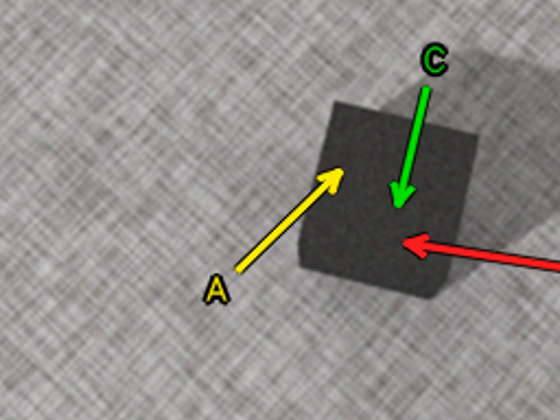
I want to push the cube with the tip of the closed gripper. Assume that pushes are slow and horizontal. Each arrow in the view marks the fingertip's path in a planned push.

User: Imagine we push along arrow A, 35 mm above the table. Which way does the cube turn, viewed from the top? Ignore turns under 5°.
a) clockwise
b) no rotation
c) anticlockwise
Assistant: a
